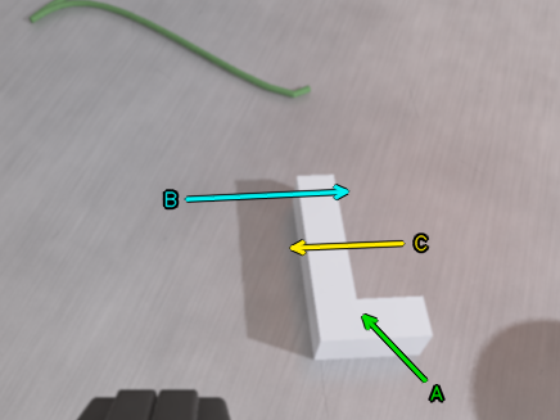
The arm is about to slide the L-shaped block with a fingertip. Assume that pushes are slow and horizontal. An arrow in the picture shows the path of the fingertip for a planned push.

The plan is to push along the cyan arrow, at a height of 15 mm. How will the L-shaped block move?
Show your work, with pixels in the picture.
The push goes from (187, 199) to (346, 191).
In the picture, it goes mostly right.
The center of mass is at (340, 278). Projected to the push's height, it's at (341, 272).
The push's line passes above the center of mass.
Pushing right, above the center of mass, turns it clockwise.
Answer: It slides, and turns clockwise by about 35° (seen from above).
